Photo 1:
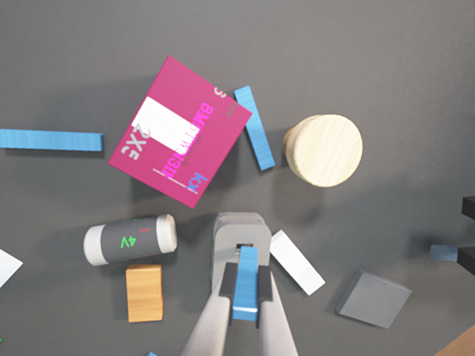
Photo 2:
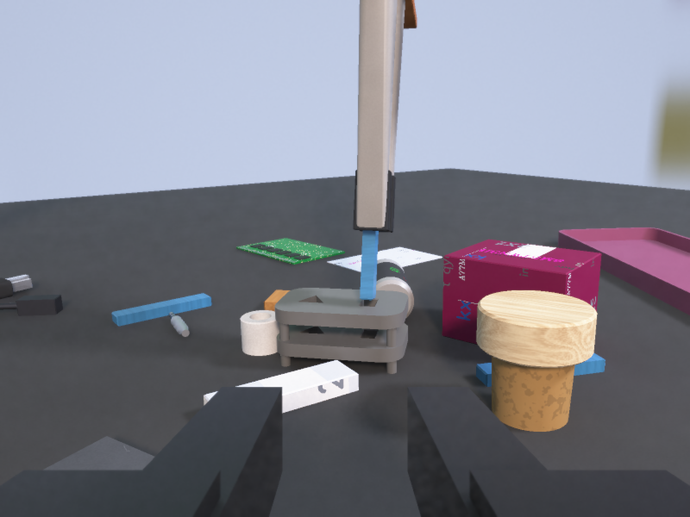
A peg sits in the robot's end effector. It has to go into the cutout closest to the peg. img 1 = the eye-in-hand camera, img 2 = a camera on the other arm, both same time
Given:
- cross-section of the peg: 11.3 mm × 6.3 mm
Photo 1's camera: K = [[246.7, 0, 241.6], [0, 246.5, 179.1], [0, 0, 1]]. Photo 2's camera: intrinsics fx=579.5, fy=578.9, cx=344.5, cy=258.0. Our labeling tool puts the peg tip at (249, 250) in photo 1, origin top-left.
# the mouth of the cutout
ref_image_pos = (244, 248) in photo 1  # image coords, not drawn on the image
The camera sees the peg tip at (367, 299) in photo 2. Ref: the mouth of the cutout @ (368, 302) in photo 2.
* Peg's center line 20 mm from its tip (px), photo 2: (369, 258)
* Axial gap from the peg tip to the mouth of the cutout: 3 mm
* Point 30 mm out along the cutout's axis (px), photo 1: (252, 273)
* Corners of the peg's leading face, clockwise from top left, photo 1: (242, 246), (256, 247), (256, 254), (242, 253)

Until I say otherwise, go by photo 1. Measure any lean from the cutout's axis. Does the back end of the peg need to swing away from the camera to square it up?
Yes

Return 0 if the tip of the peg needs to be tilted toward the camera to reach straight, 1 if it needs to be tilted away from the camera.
0
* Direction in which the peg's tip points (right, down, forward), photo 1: [0.07, -0.21, 0.98]
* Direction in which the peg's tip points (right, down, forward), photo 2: [-0.04, 1.00, 0.02]

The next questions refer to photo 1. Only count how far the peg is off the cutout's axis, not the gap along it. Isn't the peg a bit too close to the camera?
No

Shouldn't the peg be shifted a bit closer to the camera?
Yes
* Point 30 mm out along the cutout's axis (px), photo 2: (368, 244)
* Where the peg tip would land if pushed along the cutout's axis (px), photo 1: (248, 248)
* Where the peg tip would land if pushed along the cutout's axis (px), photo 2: (367, 304)
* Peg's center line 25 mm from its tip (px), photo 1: (247, 270)

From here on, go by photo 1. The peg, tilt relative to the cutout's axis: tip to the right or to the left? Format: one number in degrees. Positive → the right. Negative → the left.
+12

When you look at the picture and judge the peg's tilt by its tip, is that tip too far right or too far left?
The tip is too far right.
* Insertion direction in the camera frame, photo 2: [0.02, 0.97, 0.23]
